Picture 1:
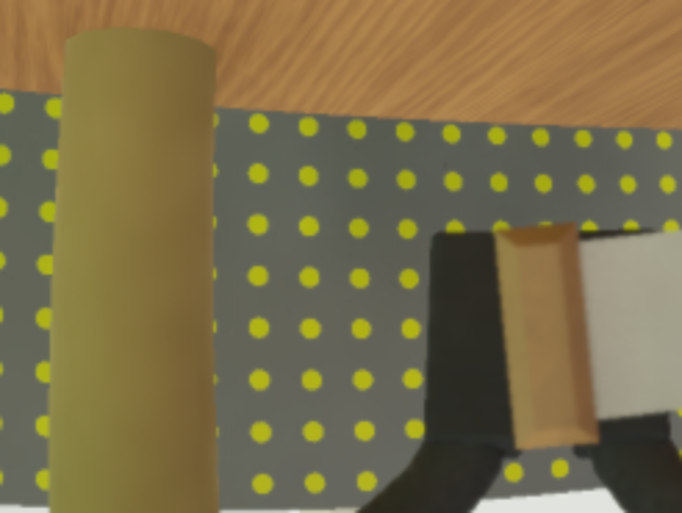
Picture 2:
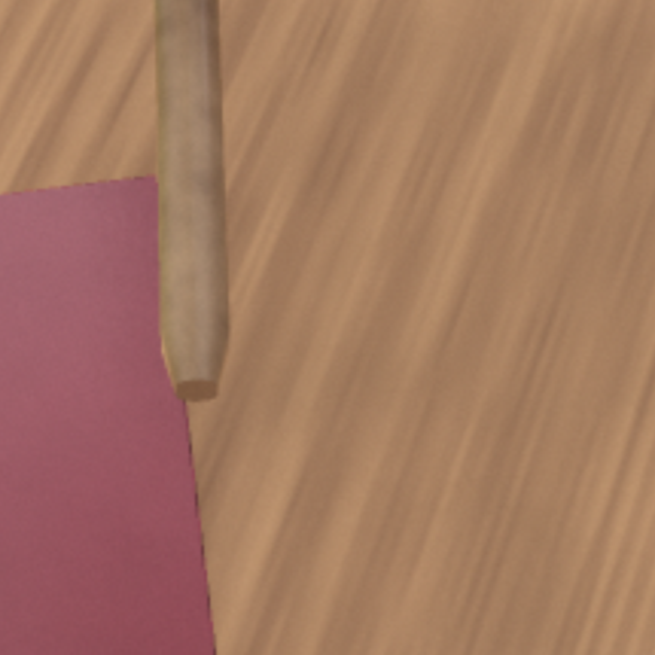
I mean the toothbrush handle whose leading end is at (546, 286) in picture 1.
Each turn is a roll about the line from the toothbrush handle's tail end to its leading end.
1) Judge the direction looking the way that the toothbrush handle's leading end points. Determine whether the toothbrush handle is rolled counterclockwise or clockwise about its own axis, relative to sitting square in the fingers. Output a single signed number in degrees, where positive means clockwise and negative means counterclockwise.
-5.2

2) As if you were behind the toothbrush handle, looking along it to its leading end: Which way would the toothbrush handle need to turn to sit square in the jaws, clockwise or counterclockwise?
Clockwise

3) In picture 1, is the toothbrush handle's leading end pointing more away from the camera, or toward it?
Away
